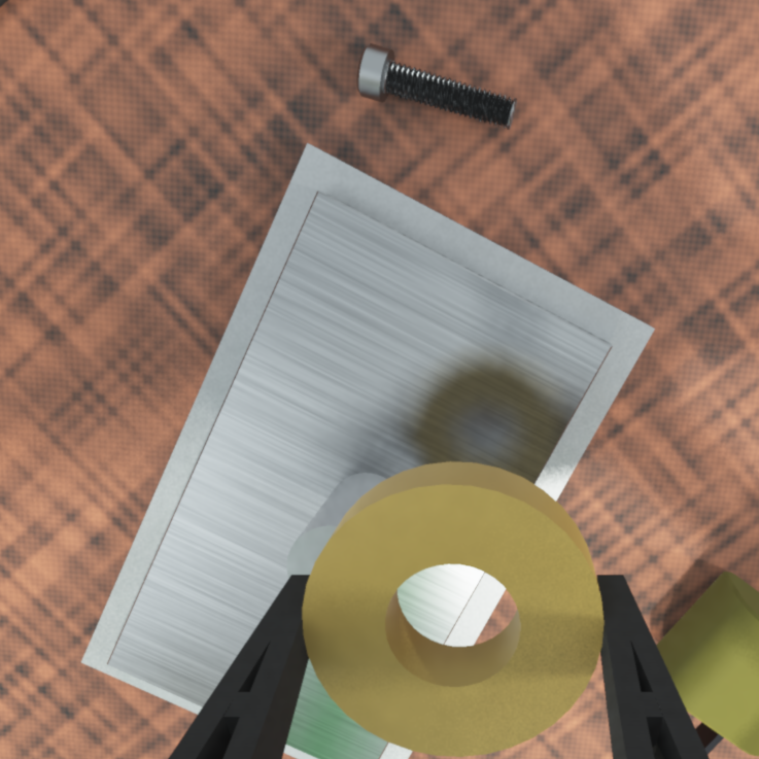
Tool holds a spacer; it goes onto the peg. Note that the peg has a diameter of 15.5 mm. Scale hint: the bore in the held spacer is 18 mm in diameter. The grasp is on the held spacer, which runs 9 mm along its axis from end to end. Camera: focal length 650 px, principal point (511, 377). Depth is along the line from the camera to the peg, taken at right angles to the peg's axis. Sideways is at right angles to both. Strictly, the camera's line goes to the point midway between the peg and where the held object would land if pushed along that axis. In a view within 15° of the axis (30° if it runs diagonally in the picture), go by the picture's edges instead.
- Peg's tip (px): (332, 569)
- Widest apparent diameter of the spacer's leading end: 273 px
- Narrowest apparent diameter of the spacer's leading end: 248 px
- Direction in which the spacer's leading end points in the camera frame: [0.01, -0.20, 0.98]
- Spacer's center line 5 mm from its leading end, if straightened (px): (455, 610)
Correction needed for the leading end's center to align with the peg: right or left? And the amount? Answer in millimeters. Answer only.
Left, 19.5 mm
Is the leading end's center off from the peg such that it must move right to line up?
No
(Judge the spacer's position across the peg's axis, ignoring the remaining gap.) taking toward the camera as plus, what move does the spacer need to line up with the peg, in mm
-11.1 mm
